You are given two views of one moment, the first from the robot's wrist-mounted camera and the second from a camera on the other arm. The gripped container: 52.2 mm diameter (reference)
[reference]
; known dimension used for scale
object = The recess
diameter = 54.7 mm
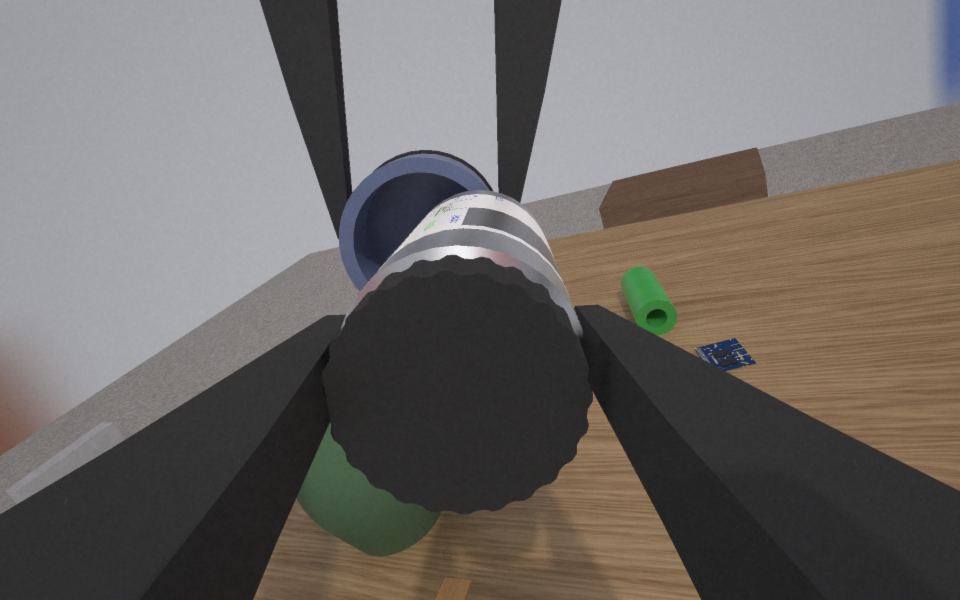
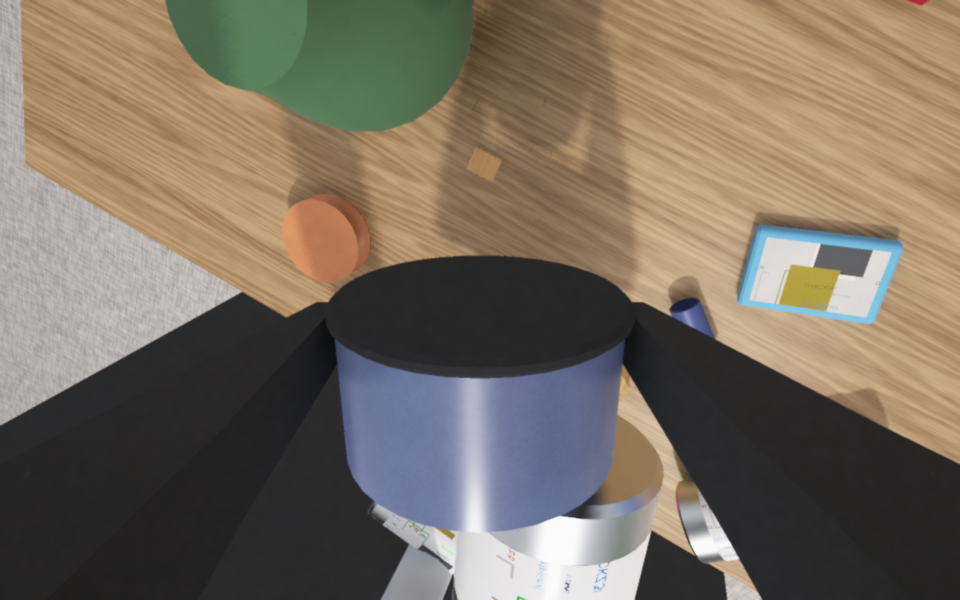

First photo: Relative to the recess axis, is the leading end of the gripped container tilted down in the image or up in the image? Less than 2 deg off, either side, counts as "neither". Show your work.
Leading end at (480, 257)
50 mm back along its center line: (473, 295)
If it were straight, that would be at (487, 295)
The difference has a component of 0.3 px down in the image
At about 3.19 px/mm, that's 0.3 / 3.19 = 0.1 mm
Its tail end leans asin(0.1 / 50) = 0° that way
=> neither
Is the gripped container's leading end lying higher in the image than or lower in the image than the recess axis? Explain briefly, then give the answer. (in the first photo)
Leading end at (480, 257), recess at (423, 243)
Gap along the axis ≈ 5.9 mm
Pushed straight in, it lands at (479, 254)
Its miss has a component of 11.5 px down in the image
Scale that way ≈ 2.47 px/mm
Offset = 11.5 / 2.47 = 4.7 mm
=> lower
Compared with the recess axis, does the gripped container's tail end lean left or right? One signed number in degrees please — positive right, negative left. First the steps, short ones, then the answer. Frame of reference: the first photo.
Leading end at (480, 257)
50 mm back along its center line: (473, 295)
If it were straight, that would be at (487, 295)
The difference has a component of 13.7 px left
At about 3.34 px/mm, that's 13.7 / 3.34 = 4.1 mm
Its tail end leans asin(4.1 / 50) = 5° that way, so its leading end points right
=> -5
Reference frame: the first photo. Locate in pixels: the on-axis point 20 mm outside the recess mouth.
(419, 254)
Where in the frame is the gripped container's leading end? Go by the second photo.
(563, 441)
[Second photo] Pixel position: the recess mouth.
(480, 434)
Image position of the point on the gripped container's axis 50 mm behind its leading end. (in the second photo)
(540, 582)
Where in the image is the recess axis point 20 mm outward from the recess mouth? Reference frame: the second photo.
(480, 498)
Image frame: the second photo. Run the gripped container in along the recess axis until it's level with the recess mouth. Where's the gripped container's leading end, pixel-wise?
(565, 422)
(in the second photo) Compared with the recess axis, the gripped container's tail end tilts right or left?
left
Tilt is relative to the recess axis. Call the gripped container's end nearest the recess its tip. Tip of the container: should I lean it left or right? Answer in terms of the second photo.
Left.
